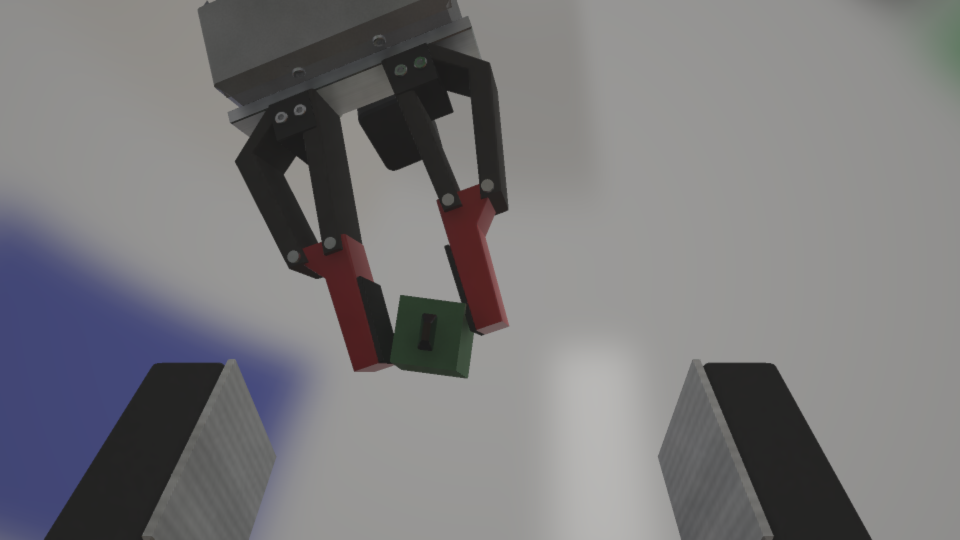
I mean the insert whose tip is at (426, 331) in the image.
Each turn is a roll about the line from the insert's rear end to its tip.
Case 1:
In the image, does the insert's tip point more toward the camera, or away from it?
toward

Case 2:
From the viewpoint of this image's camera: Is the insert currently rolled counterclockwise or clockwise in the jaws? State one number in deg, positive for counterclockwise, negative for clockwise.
-26

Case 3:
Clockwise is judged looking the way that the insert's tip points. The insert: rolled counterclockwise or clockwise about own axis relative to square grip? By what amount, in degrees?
26 degrees counterclockwise

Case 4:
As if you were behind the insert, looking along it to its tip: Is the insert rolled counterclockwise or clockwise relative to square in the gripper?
counterclockwise
